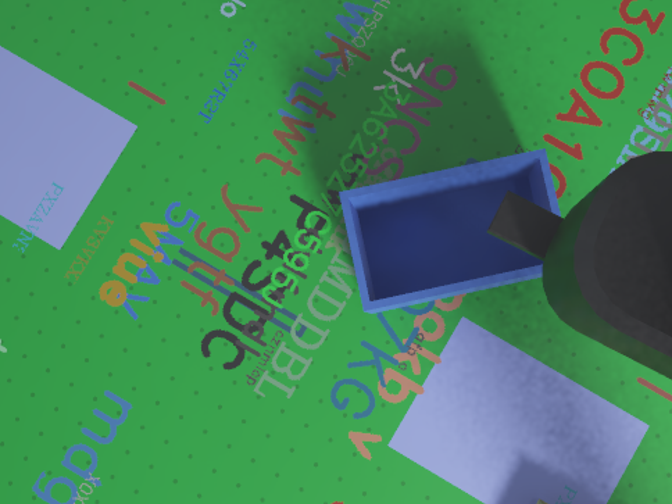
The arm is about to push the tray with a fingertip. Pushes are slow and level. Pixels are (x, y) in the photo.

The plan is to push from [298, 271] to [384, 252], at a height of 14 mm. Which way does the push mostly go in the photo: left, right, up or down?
right

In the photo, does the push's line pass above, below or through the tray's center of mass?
Through it

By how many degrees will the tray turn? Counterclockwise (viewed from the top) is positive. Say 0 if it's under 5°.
0
